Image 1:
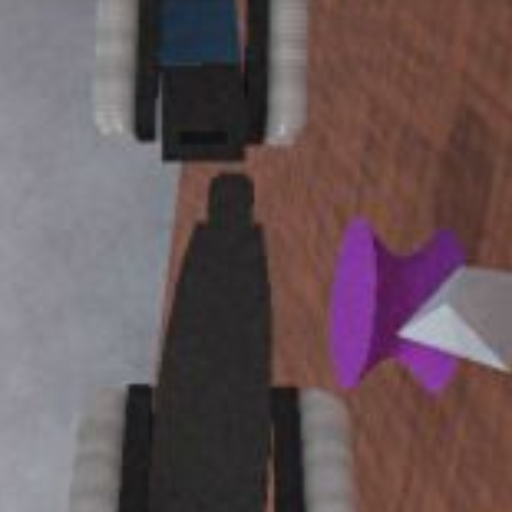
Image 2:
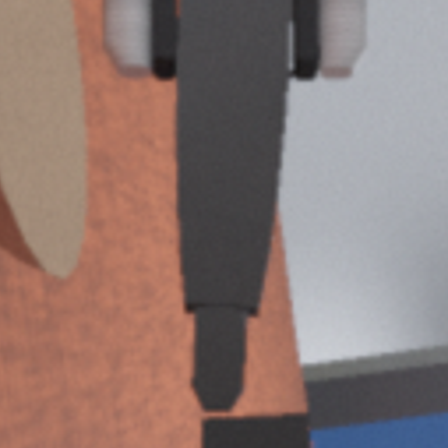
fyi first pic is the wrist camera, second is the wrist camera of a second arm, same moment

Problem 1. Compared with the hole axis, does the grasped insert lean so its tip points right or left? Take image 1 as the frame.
Right
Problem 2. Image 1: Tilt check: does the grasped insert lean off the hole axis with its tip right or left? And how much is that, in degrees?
Right, 5.8°
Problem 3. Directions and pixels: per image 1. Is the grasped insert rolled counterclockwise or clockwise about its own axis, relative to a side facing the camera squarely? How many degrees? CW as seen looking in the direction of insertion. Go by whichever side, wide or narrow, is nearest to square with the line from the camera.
Counterclockwise, 2.7°
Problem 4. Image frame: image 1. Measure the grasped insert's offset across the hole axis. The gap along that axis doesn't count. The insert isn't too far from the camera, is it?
Yes, it is.
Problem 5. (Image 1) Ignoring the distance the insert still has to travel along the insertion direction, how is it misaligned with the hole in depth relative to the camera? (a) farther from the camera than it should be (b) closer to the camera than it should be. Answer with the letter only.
a
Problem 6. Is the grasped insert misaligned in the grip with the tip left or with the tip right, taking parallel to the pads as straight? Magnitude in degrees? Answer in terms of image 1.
Right, 2.8°
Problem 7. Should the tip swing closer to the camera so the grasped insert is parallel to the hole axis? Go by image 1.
No
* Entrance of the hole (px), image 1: [204, 139]
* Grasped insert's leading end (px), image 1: [232, 174]
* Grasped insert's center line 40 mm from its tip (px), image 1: [208, 490]
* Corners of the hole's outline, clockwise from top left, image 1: [180, 132], [227, 131], [227, 146], [180, 147]
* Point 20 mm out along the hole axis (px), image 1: [212, 269]
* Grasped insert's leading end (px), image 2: [216, 411]
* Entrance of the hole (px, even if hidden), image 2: [253, 423]
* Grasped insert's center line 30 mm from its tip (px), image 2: [233, 69]
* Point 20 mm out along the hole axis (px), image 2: [238, 180]
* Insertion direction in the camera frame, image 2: [0.06, 0.96, -0.27]
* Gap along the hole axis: 2 mm
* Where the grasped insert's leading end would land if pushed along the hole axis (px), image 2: [218, 434]
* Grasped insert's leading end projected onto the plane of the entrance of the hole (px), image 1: [231, 163]
